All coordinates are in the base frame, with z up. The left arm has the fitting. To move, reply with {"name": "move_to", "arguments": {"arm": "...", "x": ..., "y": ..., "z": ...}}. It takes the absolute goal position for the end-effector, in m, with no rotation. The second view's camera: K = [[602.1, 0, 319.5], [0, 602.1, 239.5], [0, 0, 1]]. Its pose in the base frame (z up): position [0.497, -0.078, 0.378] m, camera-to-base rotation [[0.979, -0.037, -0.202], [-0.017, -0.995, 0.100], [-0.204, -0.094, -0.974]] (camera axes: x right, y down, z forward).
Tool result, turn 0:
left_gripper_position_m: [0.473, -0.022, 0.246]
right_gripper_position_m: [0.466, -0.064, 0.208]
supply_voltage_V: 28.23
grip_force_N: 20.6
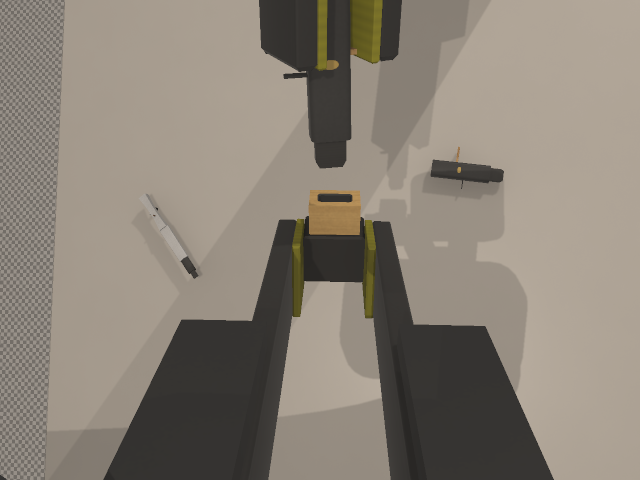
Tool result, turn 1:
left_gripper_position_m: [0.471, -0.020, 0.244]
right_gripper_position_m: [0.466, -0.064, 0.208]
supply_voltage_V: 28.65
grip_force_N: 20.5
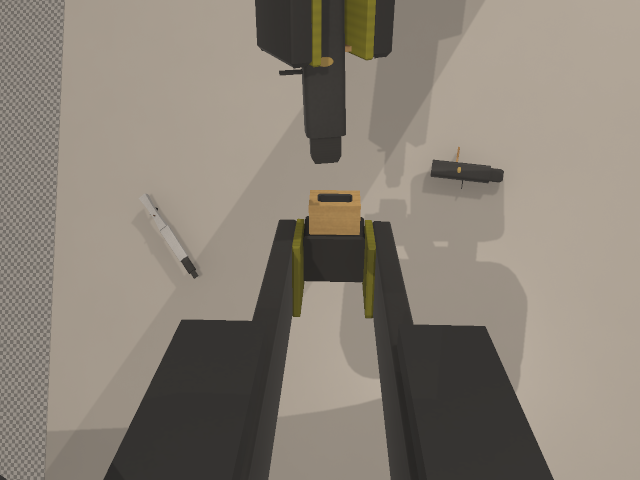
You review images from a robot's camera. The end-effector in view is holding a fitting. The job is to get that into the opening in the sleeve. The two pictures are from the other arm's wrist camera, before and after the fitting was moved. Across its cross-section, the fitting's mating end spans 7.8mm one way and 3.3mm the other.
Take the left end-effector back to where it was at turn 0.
{"name": "move_to", "arguments": {"arm": "left", "x": 0.473, "y": -0.022, "z": 0.246}}
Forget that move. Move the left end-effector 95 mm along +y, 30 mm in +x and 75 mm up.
{"name": "move_to", "arguments": {"arm": "left", "x": 0.501, "y": 0.075, "z": 0.319}}
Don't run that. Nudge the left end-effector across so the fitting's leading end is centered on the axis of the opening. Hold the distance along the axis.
{"name": "move_to", "arguments": {"arm": "left", "x": 0.473, "y": -0.018, "z": 0.240}}
